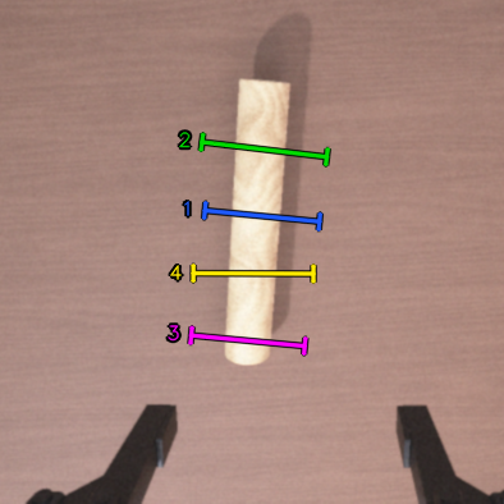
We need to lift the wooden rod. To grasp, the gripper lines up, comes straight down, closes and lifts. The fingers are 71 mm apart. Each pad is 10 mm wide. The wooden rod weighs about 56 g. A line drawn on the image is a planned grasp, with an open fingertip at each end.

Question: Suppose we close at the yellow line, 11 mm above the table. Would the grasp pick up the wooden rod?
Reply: Yes.
